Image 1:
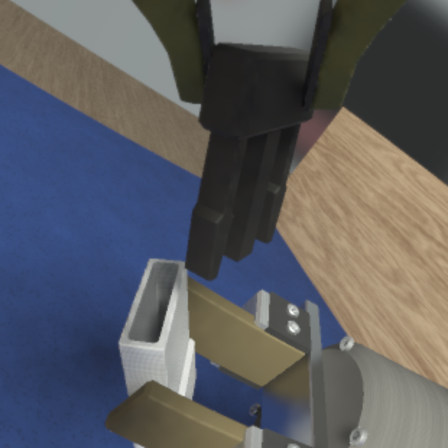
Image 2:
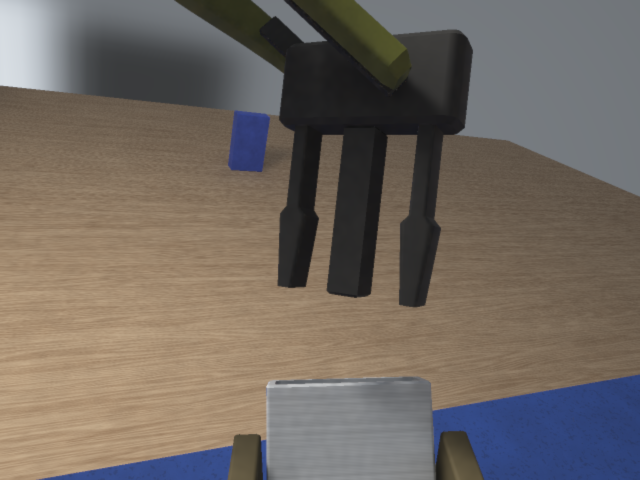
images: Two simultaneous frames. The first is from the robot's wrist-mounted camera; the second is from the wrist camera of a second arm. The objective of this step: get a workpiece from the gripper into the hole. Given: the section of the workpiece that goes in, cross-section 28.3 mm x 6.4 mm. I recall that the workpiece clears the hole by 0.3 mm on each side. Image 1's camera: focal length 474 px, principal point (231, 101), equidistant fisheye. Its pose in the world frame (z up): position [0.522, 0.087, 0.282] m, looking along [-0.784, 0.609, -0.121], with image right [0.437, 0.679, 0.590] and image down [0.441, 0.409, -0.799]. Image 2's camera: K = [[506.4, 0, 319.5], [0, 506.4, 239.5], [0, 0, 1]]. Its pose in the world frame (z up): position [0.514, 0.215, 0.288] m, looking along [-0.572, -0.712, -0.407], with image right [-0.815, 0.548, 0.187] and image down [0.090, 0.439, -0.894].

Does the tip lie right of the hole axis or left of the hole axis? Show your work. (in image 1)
Tip at (231, 253), hole at (155, 298)
Gap along the axis ≈ 16.2 mm
Pushed straight in, it lands at (230, 308)
Its miss has a component of 74.3 px right
Scale that way ≈ 4.31 px/mm
Offset = 74.3 / 4.31 = 17.2 mm
So: Right

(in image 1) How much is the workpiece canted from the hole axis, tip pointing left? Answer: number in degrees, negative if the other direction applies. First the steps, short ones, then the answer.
Tip at (231, 253)
30 mm back along its center line: (262, 118)
If it were straight, that would be at (235, 120)
The difference has a component of 28.3 px right
At about 5.27 px/mm, that's 28.3 / 5.27 = 5.4 mm
Its rear end leans asin(5.4 / 30) = 10° that way, so its tip points left
So: 10

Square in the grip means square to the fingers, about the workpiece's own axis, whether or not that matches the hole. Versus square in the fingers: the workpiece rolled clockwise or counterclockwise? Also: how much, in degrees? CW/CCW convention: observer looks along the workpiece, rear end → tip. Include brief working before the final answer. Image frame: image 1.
Across its tip, its midline runs from (219, 247) to (244, 259)
Square in the fingers, that would run from (217, 250) to (246, 256)
So it's rolled about 29° clockwise
So: 29° clockwise

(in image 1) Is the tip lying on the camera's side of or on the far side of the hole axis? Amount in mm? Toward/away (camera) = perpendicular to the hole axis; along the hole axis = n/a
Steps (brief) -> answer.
Image 1: tip at (231, 253), hole at (155, 298)
Image 2: tip at (348, 295), hole at (346, 380)
Let g be the gap along the axis, d the offset away from image 1's camera, and s the offset to the right in image 1
s ≈ 17.2 mm
In image 1 it looks 8.4 mm out along the axis: 0.75 g + 0.66 d - 0.07 s = 8.4
In image 2 it looks 0.8 mm across the axis (right is positive): 0.97 d + 0.26 s = 0.8
Solving: g = 16.1 mm, d = -3.8 mm
So: 3.8 mm to the camera's side

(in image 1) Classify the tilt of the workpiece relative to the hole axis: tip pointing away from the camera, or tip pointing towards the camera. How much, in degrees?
5° towards

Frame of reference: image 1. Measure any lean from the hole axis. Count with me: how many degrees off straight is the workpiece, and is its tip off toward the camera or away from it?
5 degrees, toward the camera.

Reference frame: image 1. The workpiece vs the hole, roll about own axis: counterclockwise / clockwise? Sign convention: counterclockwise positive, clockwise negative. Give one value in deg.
-29

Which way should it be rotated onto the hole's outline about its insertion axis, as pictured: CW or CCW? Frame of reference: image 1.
CCW
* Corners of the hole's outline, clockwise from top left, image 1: (154, 261), (180, 263), (158, 343), (126, 339)
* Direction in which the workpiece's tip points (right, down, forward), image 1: [-0.19, 0.96, 0.20]
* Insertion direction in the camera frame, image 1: [-0.02, 0.95, 0.31]
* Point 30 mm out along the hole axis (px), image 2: (342, 234)
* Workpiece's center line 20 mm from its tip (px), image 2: (361, 180)
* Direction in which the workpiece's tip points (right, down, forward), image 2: [-0.11, 0.99, -0.01]
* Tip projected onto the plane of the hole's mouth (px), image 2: (351, 392)

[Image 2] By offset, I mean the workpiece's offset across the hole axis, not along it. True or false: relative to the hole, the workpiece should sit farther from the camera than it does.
True

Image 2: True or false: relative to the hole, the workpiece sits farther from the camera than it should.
False

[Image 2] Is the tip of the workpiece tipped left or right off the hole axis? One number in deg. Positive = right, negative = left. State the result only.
-8
